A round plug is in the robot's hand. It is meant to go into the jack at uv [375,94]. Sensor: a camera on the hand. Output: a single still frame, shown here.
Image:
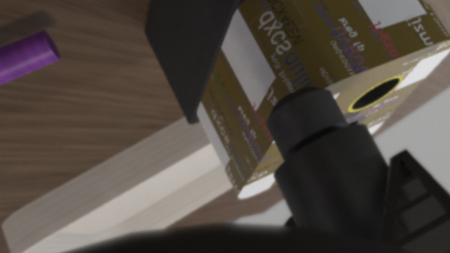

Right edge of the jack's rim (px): (399, 79)
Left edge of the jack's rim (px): (351, 108)
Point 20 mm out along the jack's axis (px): (410, 150)
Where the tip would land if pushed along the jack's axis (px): (294, 98)

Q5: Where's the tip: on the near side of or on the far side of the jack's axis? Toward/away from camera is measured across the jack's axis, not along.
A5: Near side

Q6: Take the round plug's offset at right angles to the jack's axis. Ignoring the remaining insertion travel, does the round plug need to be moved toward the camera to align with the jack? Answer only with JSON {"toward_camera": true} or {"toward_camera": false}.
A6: {"toward_camera": false}
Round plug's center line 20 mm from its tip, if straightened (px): (336, 174)
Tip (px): (295, 100)
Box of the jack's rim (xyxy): [351, 78, 399, 109]
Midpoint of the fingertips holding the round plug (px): (353, 192)

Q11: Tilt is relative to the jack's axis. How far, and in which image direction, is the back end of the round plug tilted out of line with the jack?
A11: 2° to the left

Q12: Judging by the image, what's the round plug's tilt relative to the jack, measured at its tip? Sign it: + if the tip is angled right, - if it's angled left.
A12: 2°

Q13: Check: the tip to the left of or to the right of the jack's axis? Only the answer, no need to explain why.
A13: Left

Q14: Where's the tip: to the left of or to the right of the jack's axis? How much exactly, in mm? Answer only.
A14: 19 mm left
